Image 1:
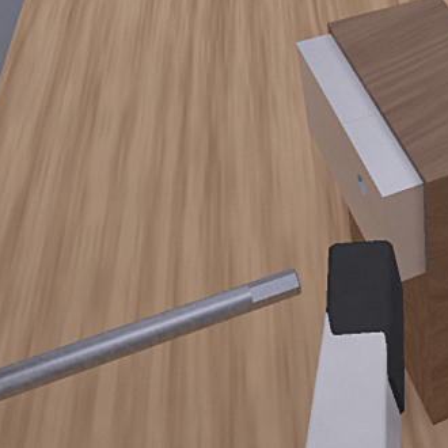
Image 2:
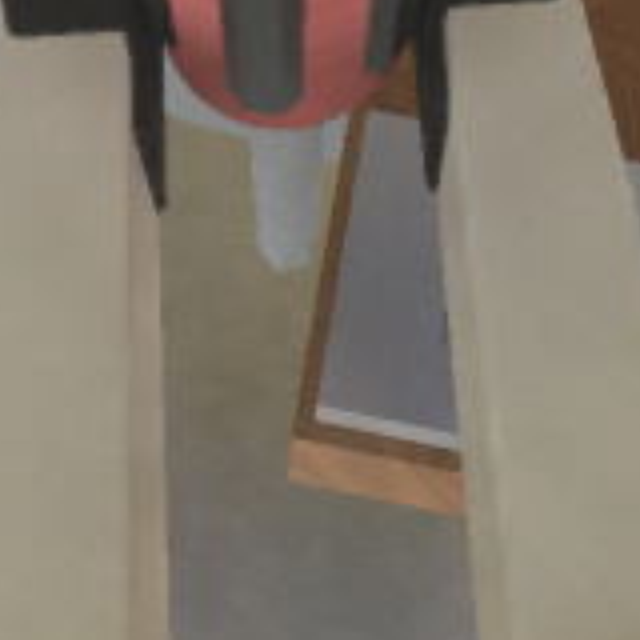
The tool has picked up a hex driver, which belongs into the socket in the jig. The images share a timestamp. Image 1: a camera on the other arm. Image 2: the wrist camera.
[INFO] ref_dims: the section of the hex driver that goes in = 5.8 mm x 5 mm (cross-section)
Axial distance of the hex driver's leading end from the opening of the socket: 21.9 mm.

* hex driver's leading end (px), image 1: (297, 280)
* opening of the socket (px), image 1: (361, 185)
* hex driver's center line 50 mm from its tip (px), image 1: (38, 370)
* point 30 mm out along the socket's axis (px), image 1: (235, 227)
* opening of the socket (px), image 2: (467, 332)
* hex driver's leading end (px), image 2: (288, 243)
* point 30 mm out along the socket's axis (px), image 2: (495, 268)
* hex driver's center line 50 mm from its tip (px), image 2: (285, 109)
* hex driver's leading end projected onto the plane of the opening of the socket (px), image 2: (286, 292)
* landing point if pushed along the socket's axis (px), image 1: (394, 244)
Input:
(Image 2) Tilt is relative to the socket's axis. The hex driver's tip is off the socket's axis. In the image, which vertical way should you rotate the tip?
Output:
Down
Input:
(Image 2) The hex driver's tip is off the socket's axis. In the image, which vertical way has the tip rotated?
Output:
Up
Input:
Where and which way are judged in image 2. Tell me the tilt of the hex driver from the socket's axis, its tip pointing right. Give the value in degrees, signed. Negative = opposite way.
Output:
1
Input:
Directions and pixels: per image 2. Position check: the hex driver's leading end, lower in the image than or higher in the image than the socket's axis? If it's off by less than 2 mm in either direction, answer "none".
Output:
higher
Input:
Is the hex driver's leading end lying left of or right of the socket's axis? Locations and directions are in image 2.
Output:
left
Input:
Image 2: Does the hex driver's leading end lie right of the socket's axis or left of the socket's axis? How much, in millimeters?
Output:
left, 19.4 mm
